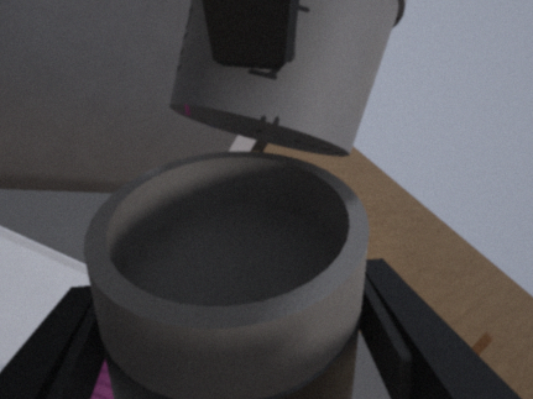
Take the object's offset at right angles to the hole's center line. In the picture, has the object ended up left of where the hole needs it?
No

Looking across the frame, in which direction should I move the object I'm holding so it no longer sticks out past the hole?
To the left.

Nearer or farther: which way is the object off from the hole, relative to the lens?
Farther

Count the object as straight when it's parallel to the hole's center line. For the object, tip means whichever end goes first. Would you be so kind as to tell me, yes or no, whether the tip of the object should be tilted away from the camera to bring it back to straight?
Yes

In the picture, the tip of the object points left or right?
left

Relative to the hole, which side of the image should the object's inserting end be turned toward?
Right

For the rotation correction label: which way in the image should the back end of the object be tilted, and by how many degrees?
Left, 17°
